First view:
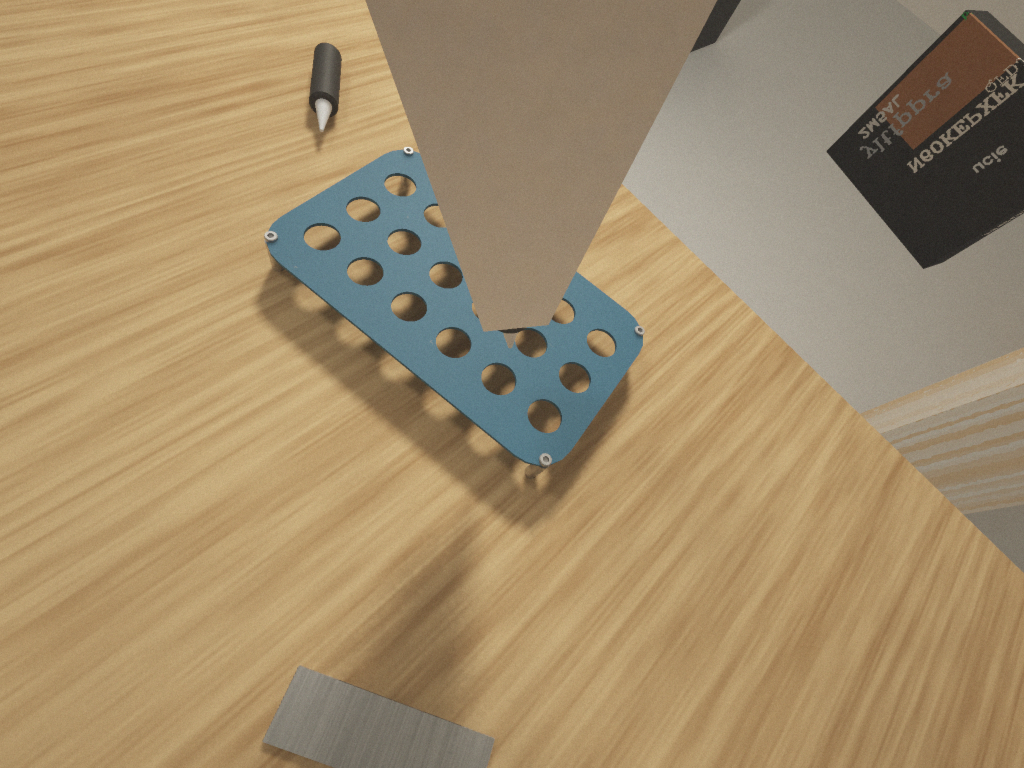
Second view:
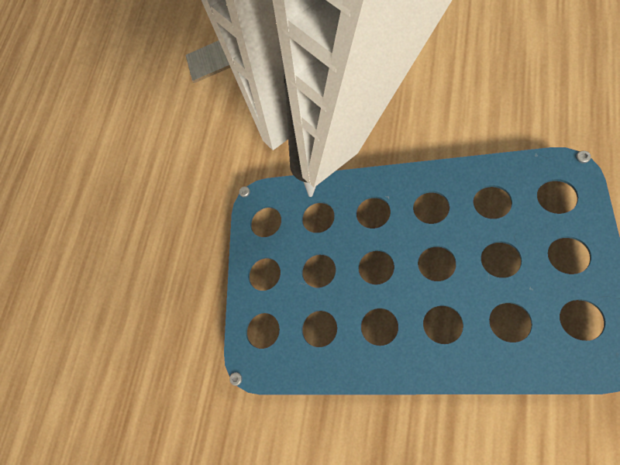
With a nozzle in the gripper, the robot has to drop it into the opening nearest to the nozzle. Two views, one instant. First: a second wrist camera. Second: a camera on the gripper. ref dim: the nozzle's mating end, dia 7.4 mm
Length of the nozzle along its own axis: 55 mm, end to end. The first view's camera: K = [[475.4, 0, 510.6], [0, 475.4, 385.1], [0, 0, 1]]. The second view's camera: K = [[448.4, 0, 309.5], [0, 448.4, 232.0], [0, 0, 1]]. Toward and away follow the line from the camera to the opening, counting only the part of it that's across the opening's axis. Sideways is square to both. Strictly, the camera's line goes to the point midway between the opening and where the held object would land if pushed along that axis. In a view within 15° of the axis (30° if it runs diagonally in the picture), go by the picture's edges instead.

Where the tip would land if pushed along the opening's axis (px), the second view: (322, 216)
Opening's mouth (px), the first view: (499, 378)
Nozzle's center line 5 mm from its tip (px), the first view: (510, 338)
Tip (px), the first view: (510, 346)
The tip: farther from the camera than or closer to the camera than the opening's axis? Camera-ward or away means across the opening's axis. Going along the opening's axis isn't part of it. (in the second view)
Closer
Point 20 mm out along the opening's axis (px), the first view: (513, 352)
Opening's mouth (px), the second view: (318, 217)
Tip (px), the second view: (310, 194)
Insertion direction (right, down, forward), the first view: [-0.26, 0.42, 0.87]
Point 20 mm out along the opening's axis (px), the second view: (306, 197)
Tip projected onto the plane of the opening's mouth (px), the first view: (494, 375)
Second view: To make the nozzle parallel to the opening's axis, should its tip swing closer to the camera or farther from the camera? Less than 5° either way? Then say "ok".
ok
